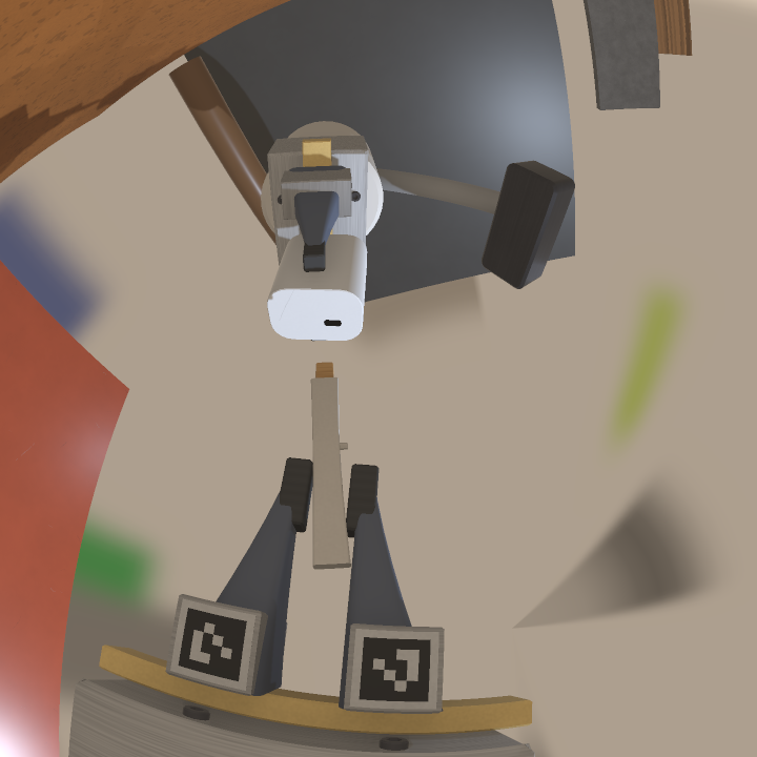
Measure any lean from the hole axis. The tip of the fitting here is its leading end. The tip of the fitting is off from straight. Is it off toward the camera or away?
away

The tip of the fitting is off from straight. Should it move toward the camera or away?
toward

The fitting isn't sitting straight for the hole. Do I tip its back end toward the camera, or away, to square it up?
Away

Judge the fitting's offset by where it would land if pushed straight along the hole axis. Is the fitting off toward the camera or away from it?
toward

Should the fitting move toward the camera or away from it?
away

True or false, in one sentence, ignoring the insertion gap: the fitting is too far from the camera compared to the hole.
False, it is not too far from the camera.

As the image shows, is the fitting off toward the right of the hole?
No

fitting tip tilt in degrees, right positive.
-6

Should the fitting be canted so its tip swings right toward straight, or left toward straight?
Right
